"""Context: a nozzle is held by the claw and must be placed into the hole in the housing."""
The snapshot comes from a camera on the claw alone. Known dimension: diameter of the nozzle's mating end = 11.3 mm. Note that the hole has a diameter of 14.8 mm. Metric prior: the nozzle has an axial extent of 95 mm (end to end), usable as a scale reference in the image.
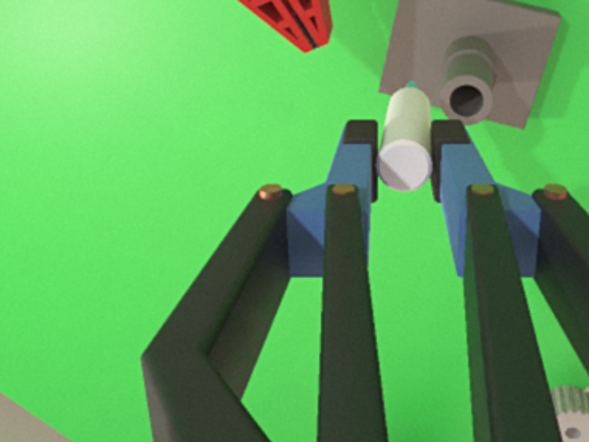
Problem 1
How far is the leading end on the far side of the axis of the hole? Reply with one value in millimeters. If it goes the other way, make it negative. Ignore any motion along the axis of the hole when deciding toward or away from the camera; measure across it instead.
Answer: -6.5

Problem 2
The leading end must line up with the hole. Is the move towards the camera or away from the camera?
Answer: Away

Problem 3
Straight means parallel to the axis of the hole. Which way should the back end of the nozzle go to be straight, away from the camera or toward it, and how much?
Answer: Away from the camera, 5 degrees.

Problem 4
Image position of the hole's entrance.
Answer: x=466, y=100

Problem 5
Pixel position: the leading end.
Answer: x=411, y=83

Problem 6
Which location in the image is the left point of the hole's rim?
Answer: x=449, y=97

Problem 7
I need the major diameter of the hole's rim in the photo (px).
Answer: 34

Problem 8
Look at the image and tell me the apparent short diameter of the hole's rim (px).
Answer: 32

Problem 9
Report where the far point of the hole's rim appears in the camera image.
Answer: x=462, y=116

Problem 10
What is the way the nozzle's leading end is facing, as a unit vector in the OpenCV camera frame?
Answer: [0.07, -0.29, 0.96]

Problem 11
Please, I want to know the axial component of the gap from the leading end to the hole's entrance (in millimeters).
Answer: 11.2

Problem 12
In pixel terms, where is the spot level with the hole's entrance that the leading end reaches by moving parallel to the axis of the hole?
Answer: x=414, y=75

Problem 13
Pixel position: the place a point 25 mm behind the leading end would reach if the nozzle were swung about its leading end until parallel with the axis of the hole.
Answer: x=404, y=102

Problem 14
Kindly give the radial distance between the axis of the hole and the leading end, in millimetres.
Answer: 24.9
